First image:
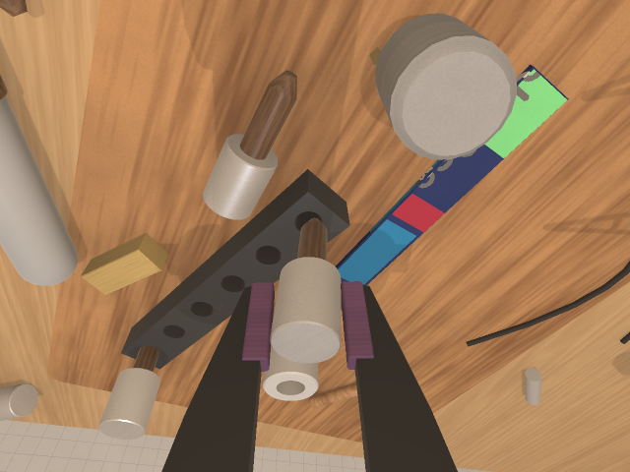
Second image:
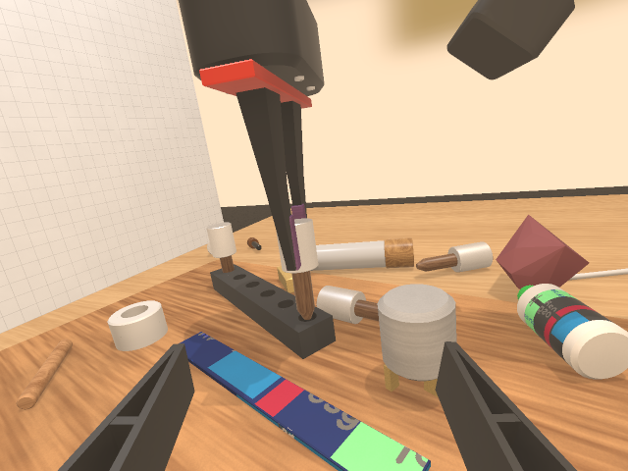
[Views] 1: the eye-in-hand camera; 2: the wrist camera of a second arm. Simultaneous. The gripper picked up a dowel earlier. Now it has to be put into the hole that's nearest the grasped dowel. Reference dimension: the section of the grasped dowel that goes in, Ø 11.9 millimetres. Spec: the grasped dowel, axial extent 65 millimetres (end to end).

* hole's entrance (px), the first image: (308, 222)
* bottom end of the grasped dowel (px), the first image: (314, 222)
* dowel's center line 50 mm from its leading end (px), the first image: (308, 308)
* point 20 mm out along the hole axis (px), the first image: (309, 252)
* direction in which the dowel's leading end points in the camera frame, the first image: [0.05, -0.64, 0.76]
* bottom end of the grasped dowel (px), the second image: (307, 318)
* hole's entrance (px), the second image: (307, 316)
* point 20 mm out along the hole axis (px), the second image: (303, 289)
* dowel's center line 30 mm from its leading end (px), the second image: (301, 275)
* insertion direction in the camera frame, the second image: [0.14, 0.96, 0.26]
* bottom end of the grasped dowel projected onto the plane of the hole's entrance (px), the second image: (307, 318)
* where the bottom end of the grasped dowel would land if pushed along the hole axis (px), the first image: (314, 221)

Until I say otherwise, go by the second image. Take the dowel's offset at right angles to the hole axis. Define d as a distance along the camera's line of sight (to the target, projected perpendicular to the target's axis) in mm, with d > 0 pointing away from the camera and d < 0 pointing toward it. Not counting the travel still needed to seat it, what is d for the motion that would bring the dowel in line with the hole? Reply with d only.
3

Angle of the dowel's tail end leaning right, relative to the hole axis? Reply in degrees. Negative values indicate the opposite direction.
1

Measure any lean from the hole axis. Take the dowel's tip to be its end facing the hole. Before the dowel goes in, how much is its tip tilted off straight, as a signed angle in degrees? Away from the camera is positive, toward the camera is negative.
-4°

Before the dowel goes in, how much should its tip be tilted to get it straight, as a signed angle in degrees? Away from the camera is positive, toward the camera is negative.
+4°

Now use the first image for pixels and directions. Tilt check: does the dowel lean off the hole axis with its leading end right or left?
right

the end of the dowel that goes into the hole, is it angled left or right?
right
